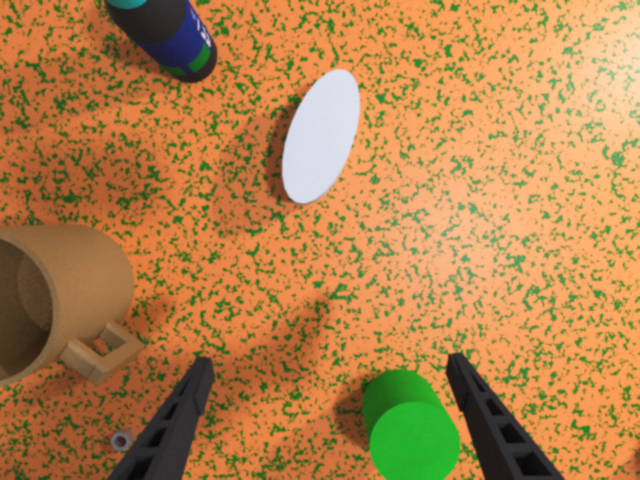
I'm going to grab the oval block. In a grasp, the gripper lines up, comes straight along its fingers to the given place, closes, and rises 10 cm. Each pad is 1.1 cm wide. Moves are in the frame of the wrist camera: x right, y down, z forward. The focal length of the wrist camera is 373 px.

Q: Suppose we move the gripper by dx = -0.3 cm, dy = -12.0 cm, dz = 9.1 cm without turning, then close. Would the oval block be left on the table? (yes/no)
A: no

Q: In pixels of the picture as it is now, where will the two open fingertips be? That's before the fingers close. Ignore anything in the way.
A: [248, 134] and [393, 130]

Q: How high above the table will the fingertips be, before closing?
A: 1.9 cm

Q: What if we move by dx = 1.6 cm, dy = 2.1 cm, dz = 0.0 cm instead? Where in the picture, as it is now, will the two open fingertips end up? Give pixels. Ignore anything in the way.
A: [253, 417] and [487, 414]

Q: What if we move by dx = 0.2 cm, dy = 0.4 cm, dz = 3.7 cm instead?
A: [237, 348] and [425, 345]

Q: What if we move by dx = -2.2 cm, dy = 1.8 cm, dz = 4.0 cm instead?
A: [192, 374] and [376, 372]

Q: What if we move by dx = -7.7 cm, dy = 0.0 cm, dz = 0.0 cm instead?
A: [22, 366] and [253, 362]

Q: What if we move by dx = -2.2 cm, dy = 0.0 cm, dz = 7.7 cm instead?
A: [213, 323] and [368, 321]

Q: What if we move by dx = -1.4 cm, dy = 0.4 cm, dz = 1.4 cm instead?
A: [190, 364] and [403, 360]

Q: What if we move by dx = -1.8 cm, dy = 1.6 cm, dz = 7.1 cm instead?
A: [217, 353] and [375, 350]
